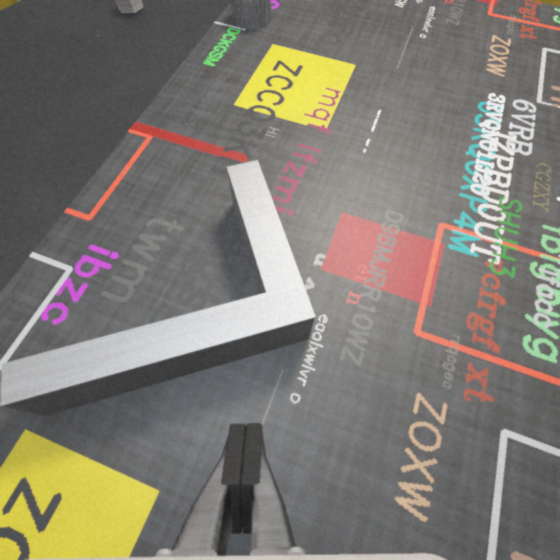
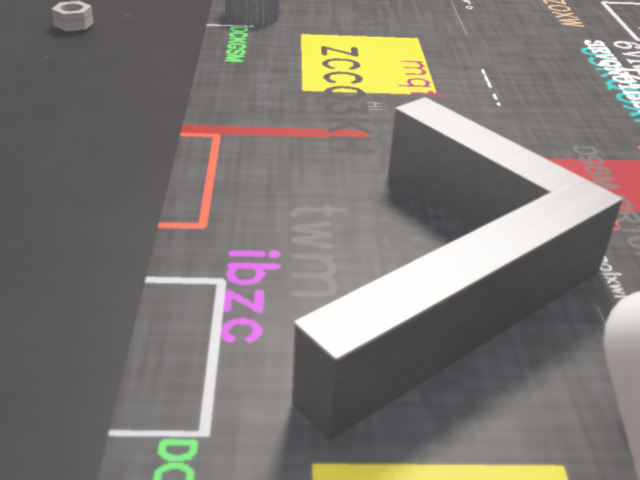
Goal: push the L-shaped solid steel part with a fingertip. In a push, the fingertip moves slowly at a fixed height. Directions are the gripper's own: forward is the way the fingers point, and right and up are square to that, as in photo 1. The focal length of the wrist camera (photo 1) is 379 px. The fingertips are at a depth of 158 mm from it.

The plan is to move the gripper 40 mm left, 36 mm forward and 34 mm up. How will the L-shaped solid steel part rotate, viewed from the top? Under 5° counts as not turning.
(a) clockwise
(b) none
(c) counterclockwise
a

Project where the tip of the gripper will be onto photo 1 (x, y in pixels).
(165, 332)

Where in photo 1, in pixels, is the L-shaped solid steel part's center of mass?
(209, 304)

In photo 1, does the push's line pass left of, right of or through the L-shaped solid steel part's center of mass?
Left of it
